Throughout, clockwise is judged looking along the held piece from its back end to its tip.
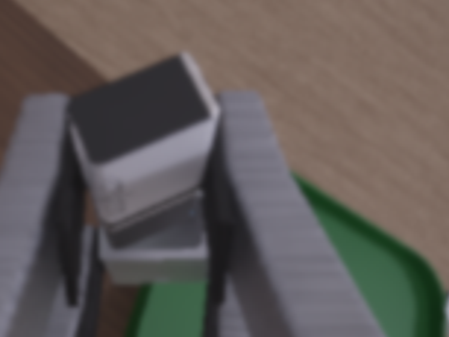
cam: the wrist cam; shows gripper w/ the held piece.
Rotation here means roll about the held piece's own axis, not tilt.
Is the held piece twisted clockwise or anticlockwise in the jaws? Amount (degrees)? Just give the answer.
23° anticlockwise

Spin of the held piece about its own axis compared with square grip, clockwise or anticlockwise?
Anticlockwise
